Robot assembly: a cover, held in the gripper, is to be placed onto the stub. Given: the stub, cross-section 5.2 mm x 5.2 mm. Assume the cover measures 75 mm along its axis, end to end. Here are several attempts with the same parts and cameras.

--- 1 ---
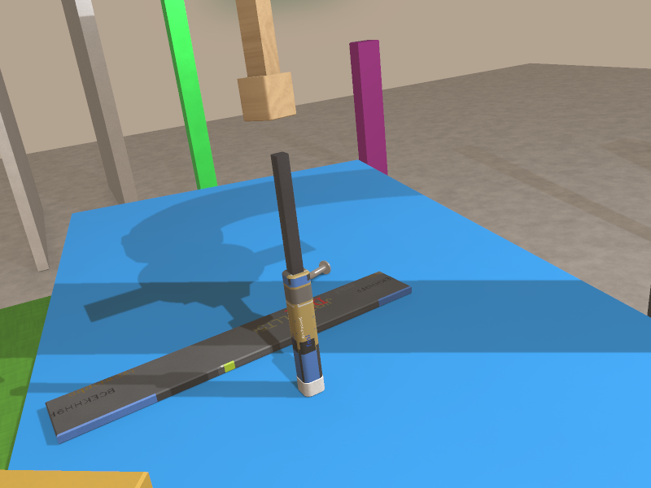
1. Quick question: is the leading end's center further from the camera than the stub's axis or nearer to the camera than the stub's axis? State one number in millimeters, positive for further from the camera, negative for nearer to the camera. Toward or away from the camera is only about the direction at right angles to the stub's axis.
5.2
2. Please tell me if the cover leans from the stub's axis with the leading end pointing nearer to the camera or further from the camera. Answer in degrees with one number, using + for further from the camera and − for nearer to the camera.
-4
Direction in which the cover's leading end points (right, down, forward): [0.12, 0.94, 0.31]

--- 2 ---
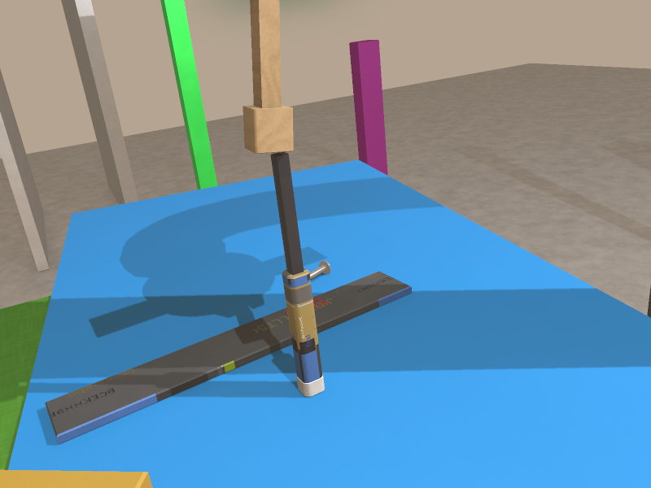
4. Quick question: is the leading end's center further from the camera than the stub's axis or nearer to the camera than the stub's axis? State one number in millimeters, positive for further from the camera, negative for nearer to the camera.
-2.1
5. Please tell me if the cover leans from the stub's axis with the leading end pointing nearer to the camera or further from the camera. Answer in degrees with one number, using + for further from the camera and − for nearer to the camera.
-3
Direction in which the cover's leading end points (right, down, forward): [0.00, 0.95, 0.32]

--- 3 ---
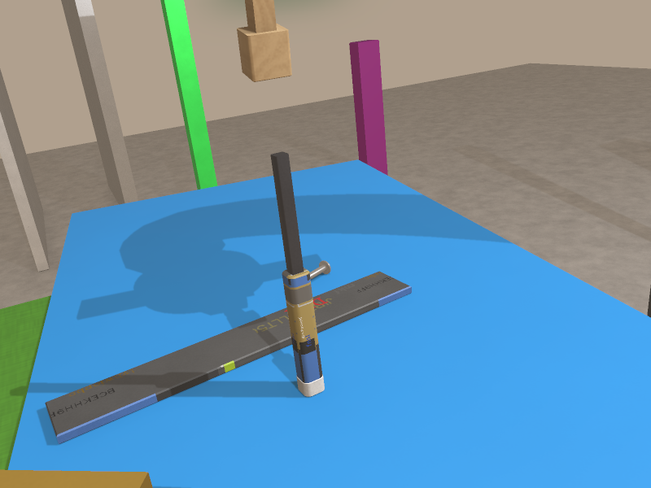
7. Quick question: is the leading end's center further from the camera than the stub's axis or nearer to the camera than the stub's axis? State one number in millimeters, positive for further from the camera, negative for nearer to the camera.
1.7
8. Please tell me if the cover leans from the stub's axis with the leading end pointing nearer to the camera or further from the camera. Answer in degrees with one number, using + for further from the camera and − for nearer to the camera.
10
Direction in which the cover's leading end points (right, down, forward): [0.05, 0.85, 0.53]

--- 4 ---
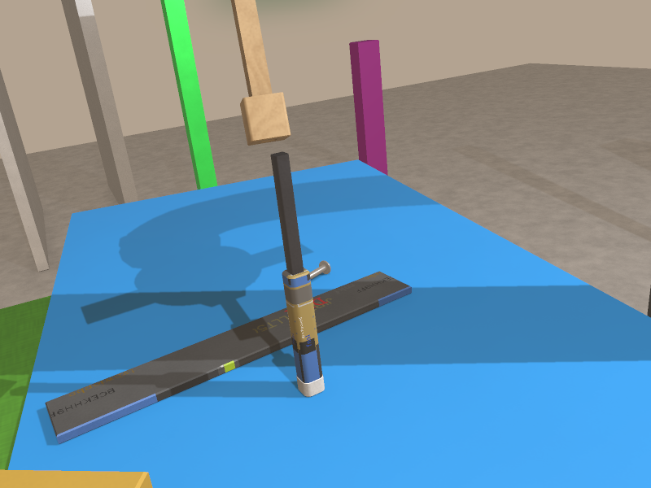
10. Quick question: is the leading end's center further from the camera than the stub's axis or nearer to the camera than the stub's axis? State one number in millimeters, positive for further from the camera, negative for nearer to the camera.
-1.3
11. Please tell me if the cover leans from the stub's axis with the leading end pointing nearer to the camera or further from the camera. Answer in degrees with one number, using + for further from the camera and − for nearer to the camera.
-16
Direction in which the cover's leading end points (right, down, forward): [0.17, 0.98, 0.10]

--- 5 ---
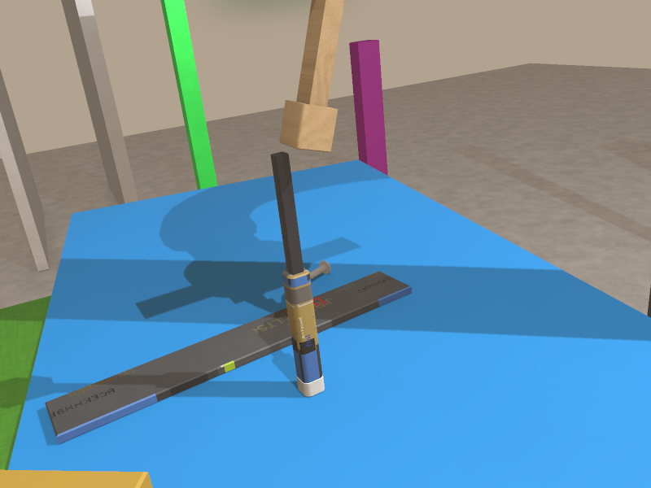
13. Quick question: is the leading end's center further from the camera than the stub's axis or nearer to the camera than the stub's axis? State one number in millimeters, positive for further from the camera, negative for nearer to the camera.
-4.5
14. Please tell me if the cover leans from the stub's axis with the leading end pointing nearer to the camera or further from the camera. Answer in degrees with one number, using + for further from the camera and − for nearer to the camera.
-6
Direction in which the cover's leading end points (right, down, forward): [-0.17, 0.95, 0.25]

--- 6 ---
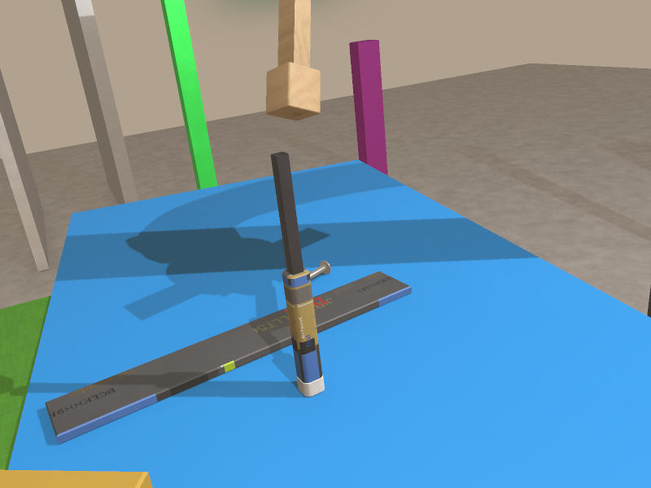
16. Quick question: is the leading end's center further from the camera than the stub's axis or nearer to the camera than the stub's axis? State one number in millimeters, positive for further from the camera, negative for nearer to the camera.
-2.2
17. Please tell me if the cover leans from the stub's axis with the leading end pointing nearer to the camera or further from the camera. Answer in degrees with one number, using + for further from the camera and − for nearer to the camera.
-24
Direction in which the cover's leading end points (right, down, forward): [-0.01, 1.00, -0.04]

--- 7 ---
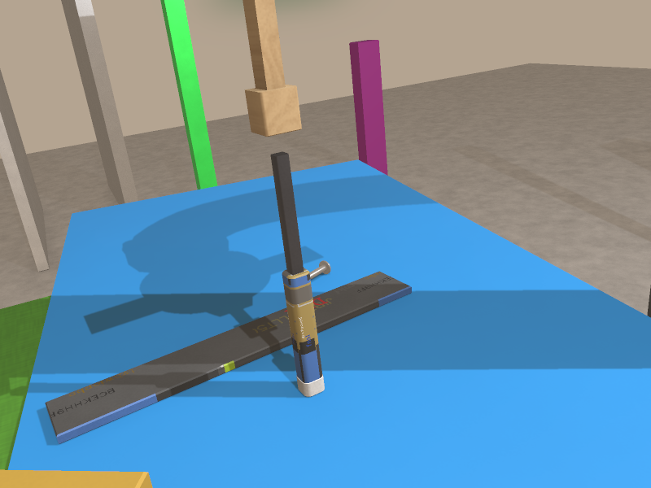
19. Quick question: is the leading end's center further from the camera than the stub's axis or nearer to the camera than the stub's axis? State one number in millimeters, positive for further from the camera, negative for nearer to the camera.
0.0
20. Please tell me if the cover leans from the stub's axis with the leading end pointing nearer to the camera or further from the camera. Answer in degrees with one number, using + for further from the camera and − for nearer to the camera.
0
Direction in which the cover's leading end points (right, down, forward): [0.10, 0.92, 0.38]

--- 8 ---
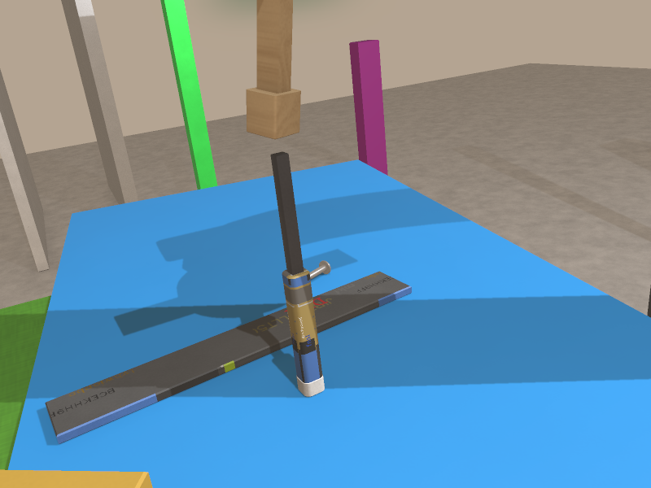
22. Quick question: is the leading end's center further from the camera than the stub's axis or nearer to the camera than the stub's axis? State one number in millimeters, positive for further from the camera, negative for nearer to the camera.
2.7
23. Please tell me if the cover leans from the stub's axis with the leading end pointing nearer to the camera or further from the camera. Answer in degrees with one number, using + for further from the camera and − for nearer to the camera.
5
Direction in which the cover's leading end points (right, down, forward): [-0.05, 0.90, 0.44]
